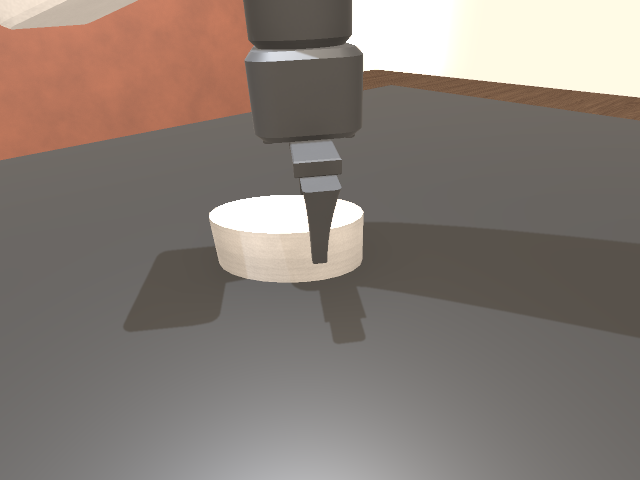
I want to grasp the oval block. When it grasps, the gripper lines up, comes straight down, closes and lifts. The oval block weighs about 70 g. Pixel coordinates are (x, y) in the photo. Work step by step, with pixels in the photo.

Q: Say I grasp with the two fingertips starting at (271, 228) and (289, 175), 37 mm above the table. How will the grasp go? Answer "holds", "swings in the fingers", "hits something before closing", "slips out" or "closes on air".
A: Way in: clear.
Between the pads: nothing. They close 7 mm short of it.
Answer: closes on air
